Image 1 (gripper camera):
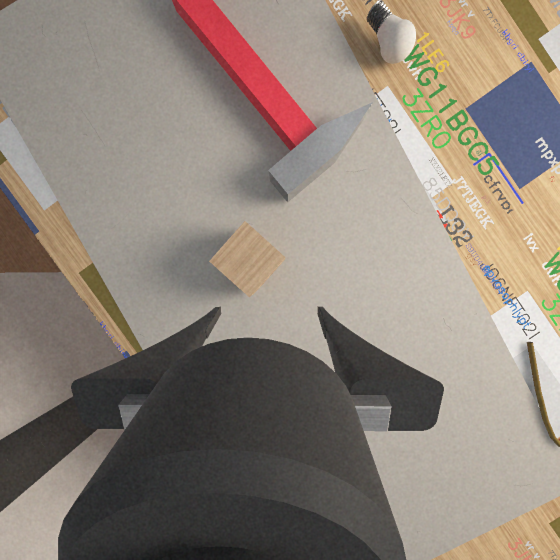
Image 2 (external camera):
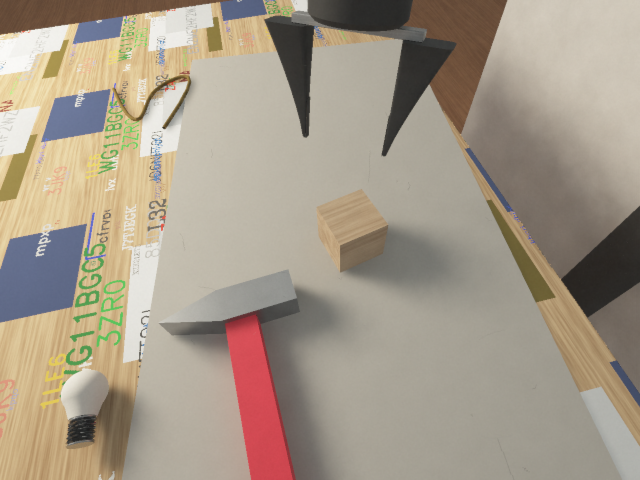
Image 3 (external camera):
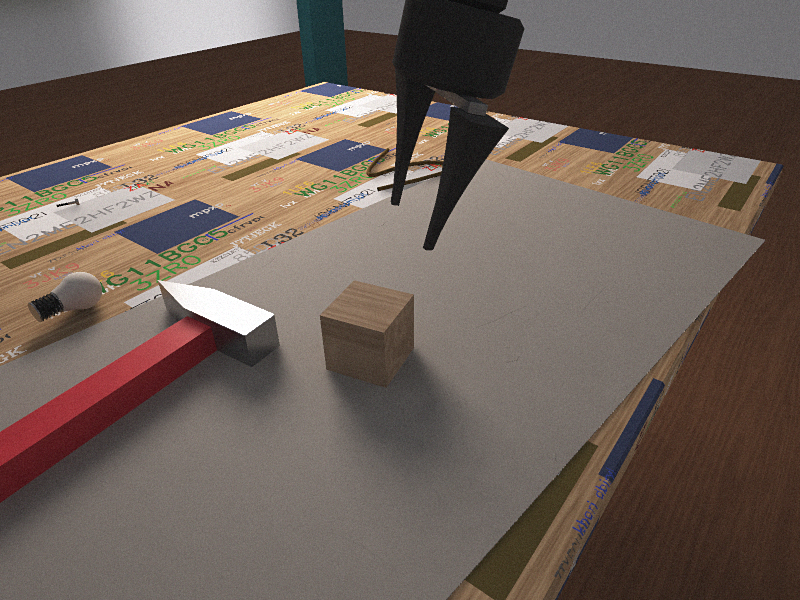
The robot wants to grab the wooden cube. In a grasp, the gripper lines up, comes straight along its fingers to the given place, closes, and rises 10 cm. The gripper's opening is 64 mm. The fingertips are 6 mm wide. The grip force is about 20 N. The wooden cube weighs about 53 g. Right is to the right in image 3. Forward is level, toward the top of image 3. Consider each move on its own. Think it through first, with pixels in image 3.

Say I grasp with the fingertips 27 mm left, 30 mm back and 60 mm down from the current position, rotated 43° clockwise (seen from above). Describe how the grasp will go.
Open fingertips: (345, 357) and (392, 303)
Their height above the table: 25 mm
Way in: clear.
The fingers overlap it by 21 mm from their tips.
Width at the pads: 44 mm
Once gripped, the pads press on it head-on.
Weight: about 53 g
Center of mass: (369, 332)
The pads can hold that.
Answer: It's held firmly, and lifts cleanly.

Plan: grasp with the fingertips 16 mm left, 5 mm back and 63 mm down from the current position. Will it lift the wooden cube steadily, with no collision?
Open fingertips: (375, 286) and (401, 337)
Their height above the table: 22 mm
Way in: a finger hits the wooden cube at (402, 321).
Answer: No

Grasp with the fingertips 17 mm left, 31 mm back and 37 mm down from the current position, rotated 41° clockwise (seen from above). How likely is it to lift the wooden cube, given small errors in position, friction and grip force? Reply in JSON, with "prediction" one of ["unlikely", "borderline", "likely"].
Open fingertips: (361, 329) and (403, 276)
Their height above the table: 48 mm
Way in: clear.
Between the pads: nothing. They close 3 mm short of it.
Answer: {"prediction": "unlikely"}

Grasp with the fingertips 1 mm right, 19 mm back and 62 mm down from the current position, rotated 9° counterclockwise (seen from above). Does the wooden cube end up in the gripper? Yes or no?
Open fingertips: (392, 296) and (436, 346)
Their height above the table: 24 mm
Way in: clear.
The fingers overlap it by 10 mm from their tips.
They meet a corner or a slope.
That's too steep for friction to hold.
Answer: No
